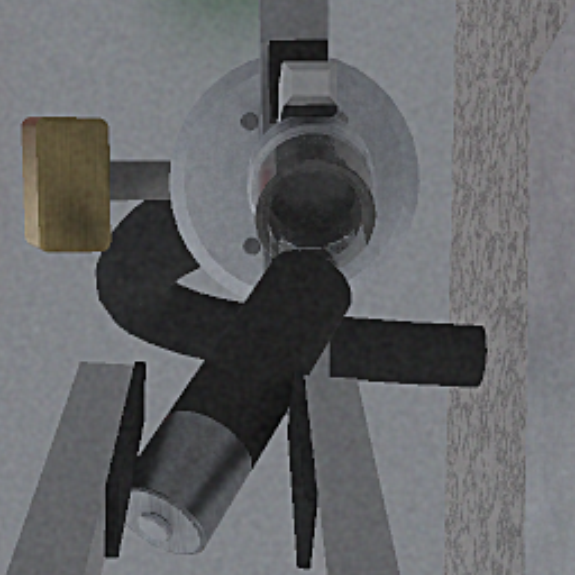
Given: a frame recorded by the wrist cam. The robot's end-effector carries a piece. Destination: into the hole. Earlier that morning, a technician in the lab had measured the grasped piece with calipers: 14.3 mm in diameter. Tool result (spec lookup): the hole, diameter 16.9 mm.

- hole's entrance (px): [315, 218]
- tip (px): [311, 284]
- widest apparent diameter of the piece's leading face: 90 px
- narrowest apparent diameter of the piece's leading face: 60 px
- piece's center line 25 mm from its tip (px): [240, 393]
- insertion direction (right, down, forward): [0.00, -0.54, 0.84]
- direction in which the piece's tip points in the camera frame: [0.44, -0.72, 0.54]
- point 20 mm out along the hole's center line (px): [321, 263]
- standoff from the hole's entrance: 28.2 mm
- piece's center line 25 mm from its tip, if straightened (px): [318, 358]
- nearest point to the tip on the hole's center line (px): [323, 283]
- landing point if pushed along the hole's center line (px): [304, 219]
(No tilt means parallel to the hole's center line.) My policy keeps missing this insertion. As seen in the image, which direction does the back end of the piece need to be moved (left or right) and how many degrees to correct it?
Right, 28 degrees
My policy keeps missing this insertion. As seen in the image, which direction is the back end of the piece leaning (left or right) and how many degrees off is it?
Left, 28 degrees
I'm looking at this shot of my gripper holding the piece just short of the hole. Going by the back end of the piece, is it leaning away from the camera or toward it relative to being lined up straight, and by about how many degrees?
Away from the camera, 17°
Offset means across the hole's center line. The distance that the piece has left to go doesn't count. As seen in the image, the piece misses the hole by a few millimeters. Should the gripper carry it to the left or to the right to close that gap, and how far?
To the right, 2.0 mm
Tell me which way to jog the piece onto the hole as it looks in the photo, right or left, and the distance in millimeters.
Right, 2.0 millimeters
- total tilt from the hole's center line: 33 deg
